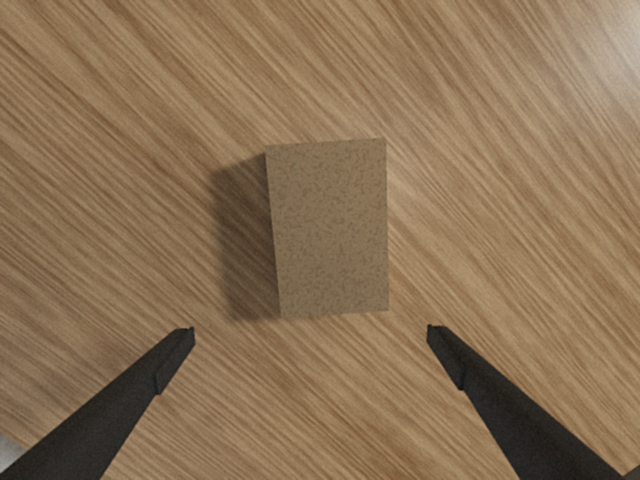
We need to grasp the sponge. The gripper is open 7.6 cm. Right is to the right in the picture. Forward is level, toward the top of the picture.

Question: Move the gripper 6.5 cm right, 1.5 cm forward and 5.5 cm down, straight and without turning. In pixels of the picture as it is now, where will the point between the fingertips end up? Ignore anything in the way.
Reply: (444, 248)

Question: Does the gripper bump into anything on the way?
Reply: No

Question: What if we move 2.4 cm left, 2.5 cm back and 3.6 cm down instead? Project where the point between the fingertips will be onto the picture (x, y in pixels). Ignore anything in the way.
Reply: (259, 344)

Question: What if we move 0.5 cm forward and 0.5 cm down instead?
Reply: (311, 314)
